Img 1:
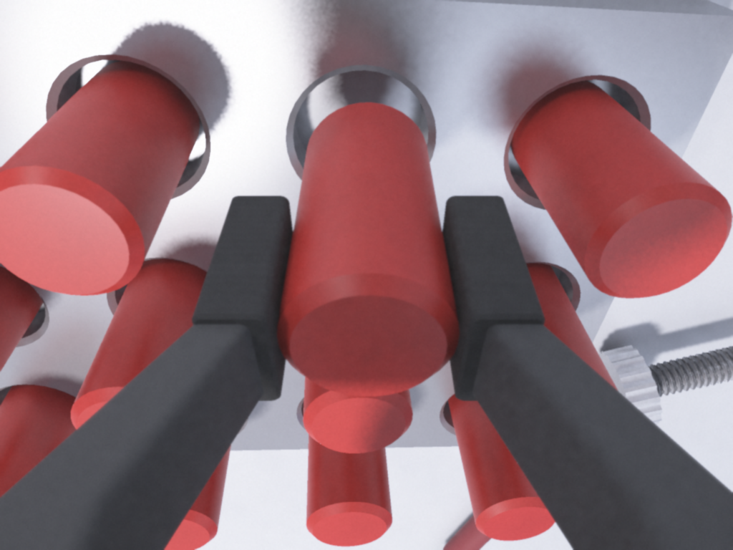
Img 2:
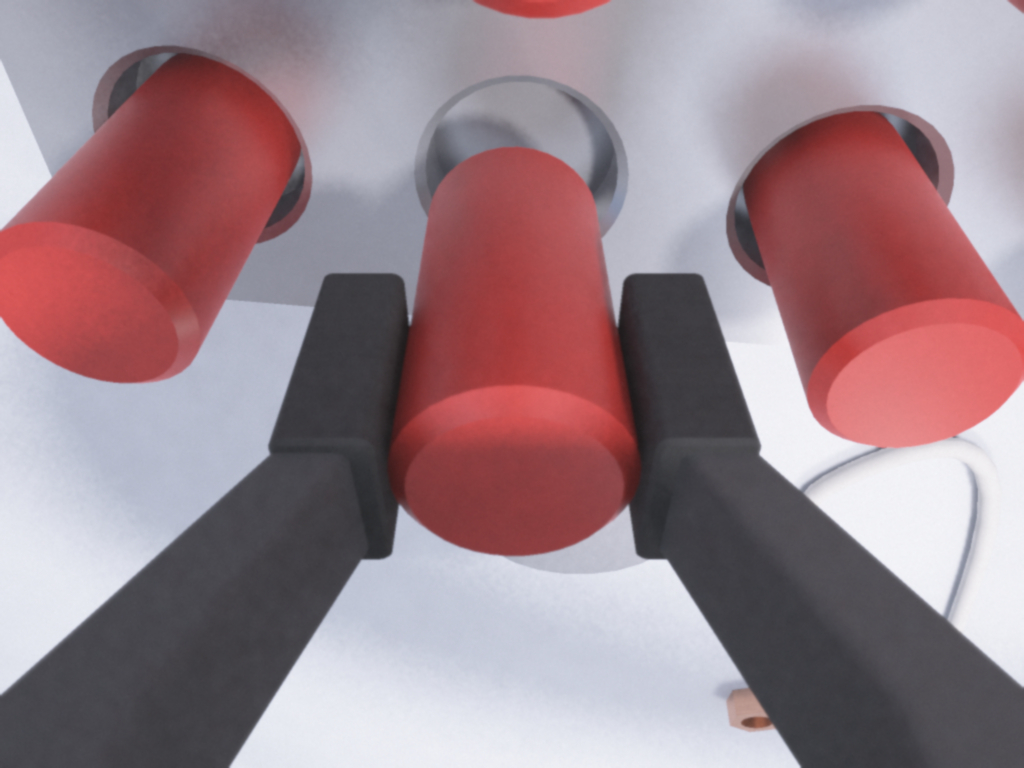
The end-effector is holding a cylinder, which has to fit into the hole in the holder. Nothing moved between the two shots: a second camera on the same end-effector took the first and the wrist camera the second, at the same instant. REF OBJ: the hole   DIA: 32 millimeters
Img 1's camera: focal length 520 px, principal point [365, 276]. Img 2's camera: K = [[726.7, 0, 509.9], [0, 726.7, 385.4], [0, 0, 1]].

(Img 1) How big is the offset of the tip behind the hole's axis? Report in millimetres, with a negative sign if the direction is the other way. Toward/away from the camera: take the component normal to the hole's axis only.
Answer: -1.1
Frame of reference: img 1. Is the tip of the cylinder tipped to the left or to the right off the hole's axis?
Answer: Right
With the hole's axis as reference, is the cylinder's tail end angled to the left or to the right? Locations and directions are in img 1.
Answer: Left
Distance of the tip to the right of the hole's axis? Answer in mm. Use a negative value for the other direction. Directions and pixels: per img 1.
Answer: 0.9
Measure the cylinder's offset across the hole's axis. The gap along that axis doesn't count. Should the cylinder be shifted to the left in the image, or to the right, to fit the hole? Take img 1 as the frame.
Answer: It should be shifted to the left.
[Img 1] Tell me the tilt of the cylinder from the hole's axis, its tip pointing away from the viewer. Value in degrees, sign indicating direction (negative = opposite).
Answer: -3
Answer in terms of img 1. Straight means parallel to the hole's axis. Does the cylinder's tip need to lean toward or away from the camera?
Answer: It needs to lean away from the camera.
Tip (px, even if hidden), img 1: [367, 156]
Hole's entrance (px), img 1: [361, 142]
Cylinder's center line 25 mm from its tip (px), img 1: [367, 225]
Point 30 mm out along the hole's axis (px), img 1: [369, 211]
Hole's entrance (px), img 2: [520, 182]
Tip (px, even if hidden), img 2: [512, 221]
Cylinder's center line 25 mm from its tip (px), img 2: [513, 317]
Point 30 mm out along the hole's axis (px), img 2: [509, 296]
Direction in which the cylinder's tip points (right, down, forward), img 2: [0.00, -0.68, 0.74]
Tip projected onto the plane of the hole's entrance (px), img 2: [516, 189]
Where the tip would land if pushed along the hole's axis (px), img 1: [364, 137]
